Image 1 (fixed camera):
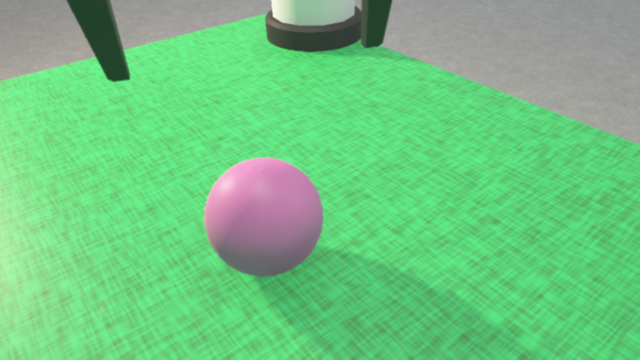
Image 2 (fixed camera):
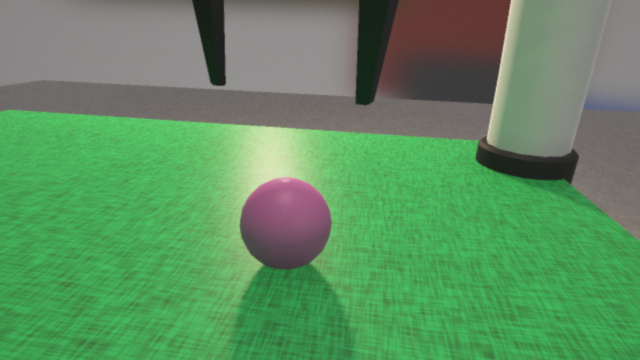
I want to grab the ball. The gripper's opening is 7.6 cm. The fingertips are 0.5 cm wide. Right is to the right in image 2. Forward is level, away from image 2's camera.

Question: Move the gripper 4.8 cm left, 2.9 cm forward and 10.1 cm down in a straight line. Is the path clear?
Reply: No
